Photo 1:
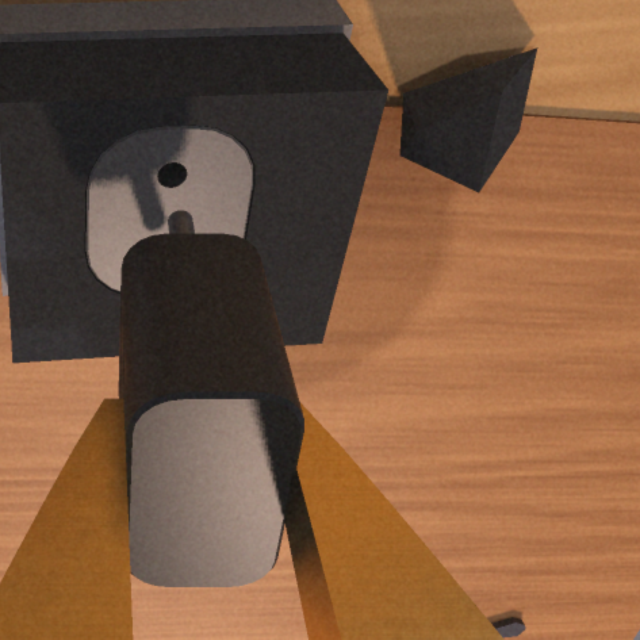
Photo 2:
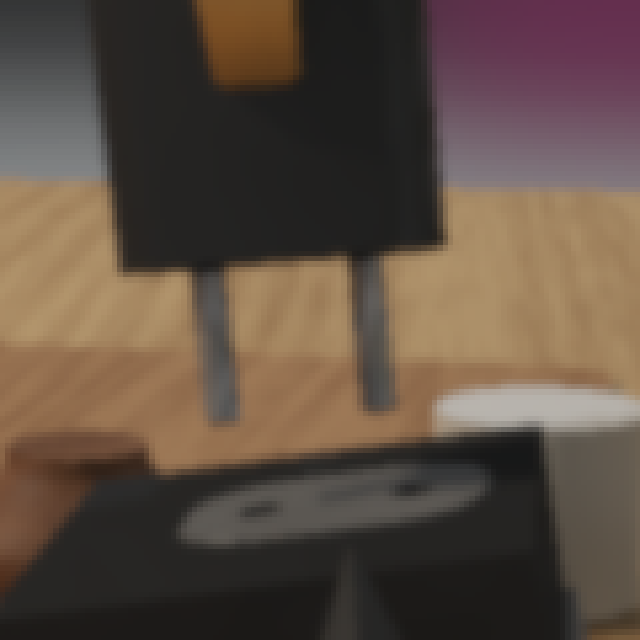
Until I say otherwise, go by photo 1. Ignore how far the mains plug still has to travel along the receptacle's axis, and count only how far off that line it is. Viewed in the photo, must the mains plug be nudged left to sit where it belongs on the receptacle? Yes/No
No

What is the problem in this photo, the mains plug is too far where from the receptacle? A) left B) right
A

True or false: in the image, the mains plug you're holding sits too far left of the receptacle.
True

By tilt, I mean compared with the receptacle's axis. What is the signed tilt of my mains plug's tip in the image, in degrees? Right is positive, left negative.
5°

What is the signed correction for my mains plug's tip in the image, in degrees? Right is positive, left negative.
-5°

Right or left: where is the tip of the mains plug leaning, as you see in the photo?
right

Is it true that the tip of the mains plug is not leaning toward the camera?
Yes

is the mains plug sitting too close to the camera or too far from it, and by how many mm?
too far from the camera, 2.3 mm
